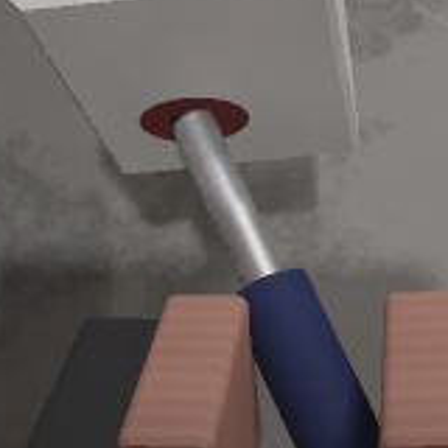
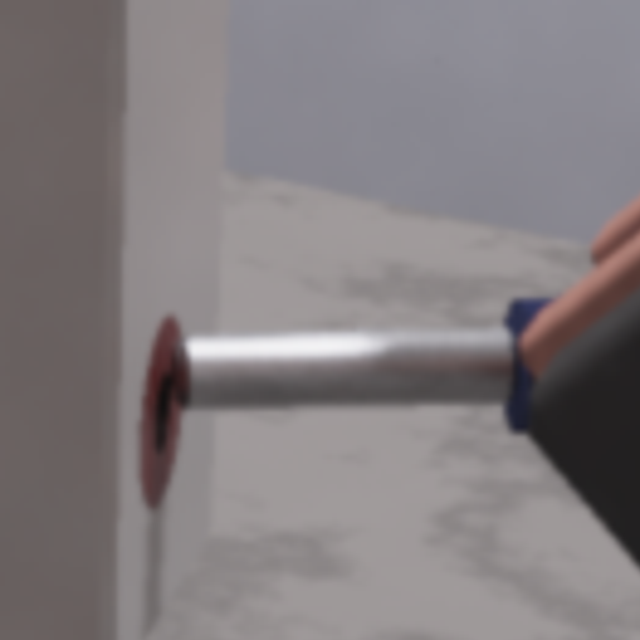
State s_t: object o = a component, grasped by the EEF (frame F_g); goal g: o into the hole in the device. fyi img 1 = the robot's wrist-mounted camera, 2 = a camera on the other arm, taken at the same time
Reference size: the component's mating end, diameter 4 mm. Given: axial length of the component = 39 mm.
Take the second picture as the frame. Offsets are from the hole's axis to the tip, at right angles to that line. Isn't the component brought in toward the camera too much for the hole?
Yes
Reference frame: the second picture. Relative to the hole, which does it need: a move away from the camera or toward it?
away
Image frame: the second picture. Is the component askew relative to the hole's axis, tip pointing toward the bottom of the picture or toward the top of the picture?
Down
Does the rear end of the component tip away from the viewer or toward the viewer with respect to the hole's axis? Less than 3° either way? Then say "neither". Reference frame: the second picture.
Away
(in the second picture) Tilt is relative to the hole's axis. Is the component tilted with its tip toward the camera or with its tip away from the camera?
It's tilted 19° with its tip toward the camera.
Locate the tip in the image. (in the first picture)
(190, 117)
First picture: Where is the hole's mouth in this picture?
(194, 120)
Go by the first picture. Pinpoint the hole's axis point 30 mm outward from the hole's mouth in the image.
(211, 439)
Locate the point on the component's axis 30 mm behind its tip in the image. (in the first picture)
(326, 412)
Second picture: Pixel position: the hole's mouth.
(161, 413)
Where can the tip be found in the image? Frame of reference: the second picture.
(174, 372)
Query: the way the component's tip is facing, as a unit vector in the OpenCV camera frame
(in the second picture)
[-1.00, 0.03, -0.05]
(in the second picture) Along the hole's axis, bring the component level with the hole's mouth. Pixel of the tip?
(163, 371)
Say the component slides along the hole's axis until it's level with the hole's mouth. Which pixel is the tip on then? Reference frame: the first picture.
(190, 110)
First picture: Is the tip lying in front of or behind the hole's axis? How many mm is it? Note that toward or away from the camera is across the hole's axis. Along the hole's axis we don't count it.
In front, 2.2 mm
